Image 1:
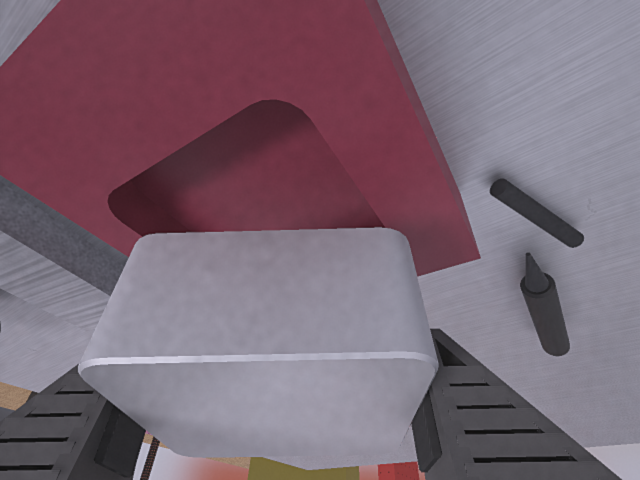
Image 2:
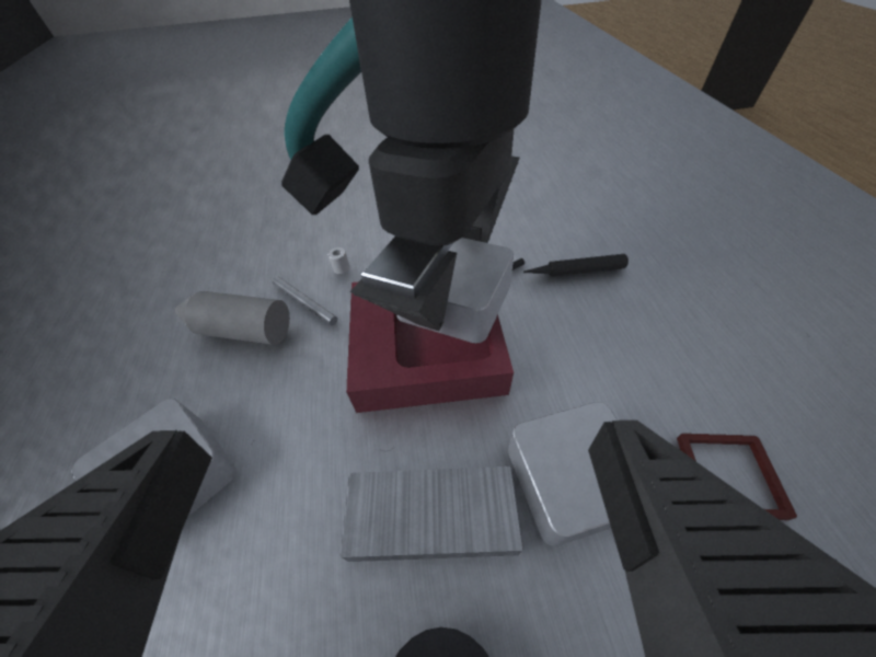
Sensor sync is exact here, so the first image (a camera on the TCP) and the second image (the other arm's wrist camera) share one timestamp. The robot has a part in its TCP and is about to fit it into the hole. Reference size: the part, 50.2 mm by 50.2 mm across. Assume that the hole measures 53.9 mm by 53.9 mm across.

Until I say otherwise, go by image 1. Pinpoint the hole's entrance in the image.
(260, 233)

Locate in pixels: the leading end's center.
(283, 307)

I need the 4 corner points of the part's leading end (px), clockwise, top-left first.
(129, 234), (409, 226), (382, 355), (203, 358)

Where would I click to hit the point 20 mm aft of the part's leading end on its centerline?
(276, 399)

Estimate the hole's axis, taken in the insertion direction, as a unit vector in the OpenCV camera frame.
[0.05, -0.75, 0.66]

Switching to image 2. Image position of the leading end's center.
(455, 300)

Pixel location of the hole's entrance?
(440, 324)

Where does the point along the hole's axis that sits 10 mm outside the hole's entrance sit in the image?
(439, 313)

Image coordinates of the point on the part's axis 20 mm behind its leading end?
(454, 272)

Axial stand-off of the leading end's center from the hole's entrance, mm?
16.4 mm

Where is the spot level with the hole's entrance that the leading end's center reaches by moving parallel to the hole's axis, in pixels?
(455, 319)

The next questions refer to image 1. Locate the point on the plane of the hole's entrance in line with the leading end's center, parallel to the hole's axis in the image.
(290, 251)

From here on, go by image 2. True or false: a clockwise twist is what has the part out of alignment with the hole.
True

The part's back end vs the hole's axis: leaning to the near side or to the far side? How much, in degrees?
Far side, 4°

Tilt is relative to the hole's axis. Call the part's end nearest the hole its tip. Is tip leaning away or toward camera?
toward

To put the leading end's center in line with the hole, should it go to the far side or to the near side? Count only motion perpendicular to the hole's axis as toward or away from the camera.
Near side

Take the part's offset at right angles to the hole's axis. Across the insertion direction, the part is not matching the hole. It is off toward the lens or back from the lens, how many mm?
Back from the lens, 3.4 mm.

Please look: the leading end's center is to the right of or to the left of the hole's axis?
Right

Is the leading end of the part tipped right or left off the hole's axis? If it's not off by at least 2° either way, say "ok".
ok

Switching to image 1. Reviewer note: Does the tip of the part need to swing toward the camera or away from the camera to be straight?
The tip needs to swing 3° toward the camera.

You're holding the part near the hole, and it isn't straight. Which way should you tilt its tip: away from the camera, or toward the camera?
toward
